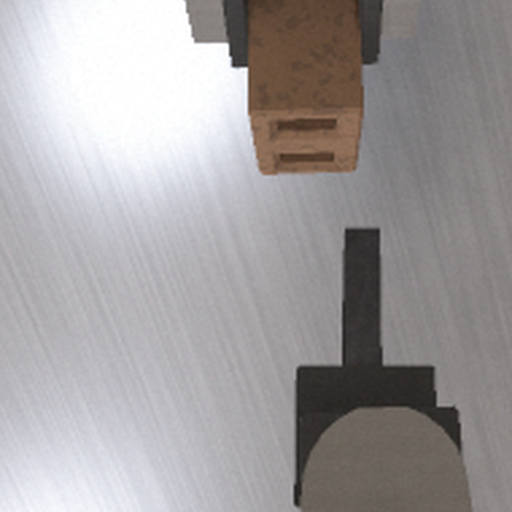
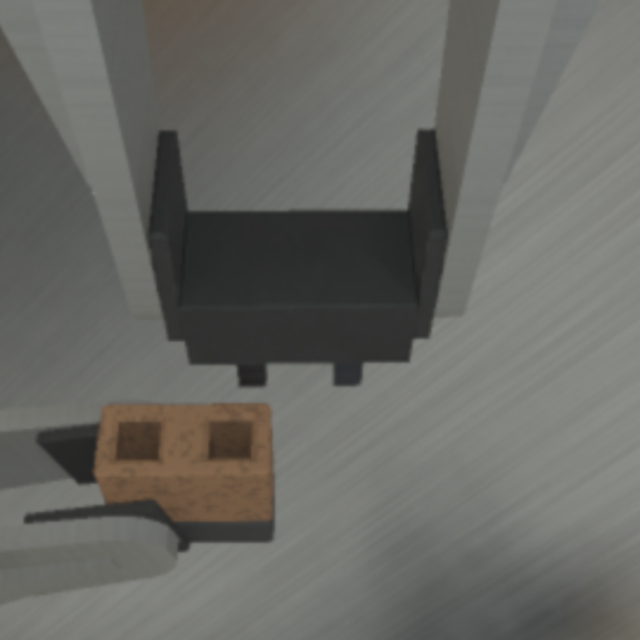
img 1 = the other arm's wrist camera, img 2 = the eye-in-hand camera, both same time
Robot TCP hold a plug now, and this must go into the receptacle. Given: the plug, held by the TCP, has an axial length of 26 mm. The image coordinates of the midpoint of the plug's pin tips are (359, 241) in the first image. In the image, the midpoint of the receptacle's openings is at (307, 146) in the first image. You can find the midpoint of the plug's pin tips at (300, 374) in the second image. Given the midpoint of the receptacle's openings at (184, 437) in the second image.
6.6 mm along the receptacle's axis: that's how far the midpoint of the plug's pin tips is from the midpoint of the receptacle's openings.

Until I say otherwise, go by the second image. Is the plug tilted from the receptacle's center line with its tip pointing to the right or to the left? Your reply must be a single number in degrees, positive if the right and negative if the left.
+0.4
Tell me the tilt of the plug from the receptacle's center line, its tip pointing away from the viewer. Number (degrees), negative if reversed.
+2.0
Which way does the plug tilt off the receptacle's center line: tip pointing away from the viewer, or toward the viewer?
Away
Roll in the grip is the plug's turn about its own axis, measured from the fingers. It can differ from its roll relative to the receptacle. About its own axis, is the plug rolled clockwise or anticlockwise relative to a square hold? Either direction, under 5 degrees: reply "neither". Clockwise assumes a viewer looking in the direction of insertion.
neither
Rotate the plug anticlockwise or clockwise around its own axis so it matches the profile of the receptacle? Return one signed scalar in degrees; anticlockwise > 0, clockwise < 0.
0.0
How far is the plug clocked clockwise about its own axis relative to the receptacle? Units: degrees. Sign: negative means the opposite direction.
0.0
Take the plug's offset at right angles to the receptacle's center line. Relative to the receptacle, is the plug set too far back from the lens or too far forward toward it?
Too far back from the lens, 3.6 mm.
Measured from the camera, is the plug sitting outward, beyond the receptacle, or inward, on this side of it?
Outward
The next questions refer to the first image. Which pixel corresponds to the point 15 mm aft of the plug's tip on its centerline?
(361, 388)
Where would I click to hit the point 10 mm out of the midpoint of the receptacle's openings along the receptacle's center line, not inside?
(310, 249)
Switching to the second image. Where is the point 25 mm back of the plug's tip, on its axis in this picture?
(298, 261)
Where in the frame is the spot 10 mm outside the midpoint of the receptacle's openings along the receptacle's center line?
(176, 399)
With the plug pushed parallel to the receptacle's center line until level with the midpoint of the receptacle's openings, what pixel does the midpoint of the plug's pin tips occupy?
(300, 399)
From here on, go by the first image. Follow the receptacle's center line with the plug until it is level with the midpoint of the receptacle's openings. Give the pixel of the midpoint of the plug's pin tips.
(357, 181)
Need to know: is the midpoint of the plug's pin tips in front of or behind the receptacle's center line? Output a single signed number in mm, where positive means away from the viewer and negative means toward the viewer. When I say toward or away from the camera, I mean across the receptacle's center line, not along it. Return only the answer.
+15.3
